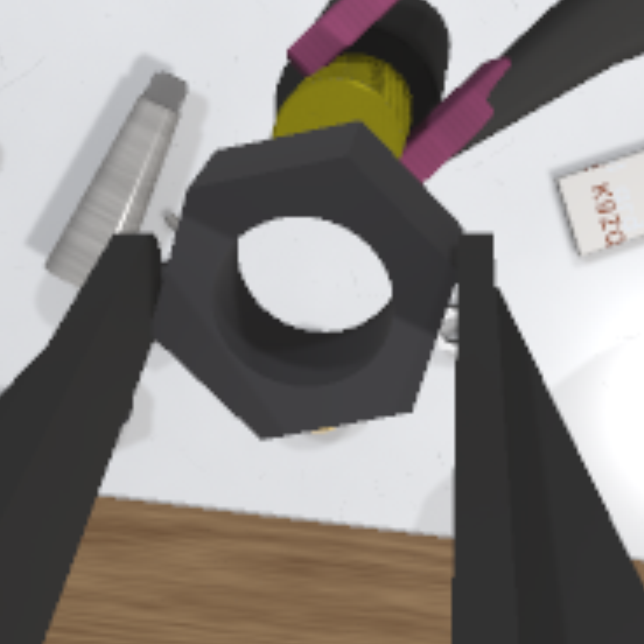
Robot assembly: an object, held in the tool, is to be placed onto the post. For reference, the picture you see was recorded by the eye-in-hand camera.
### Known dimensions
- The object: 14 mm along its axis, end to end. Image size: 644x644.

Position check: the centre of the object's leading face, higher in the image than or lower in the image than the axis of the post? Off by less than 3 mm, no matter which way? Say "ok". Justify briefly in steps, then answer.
Leading end at (320, 254), post at (336, 143)
Gap along the axis ≈ 26.8 mm
Pushed straight on, it lands at (343, 204)
Its miss has a component of 61.5 px toward the bottom of the picture
Scale that way ≈ 8.3 px/mm
Offset = 61.5 / 8.3 = 7.4 mm
=> Lower

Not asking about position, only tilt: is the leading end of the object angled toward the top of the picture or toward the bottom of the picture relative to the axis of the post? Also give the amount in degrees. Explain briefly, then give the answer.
Leading end at (320, 254)
10 mm back along its center line: (307, 289)
If it were straight, that would be at (309, 278)
The difference has a component of 11.4 px toward the bottom of the picture
At about 10.27 px/mm, that's 11.4 / 10.27 = 1.1 mm
Its rear end leans asin(1.1 / 10) = 6° that way, so its leading end points toward the top of the picture
=> 6 deg up
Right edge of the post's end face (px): (397, 143)
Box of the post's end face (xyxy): [275, 82, 396, 203]
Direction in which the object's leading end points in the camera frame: [0.02, -0.34, 0.94]
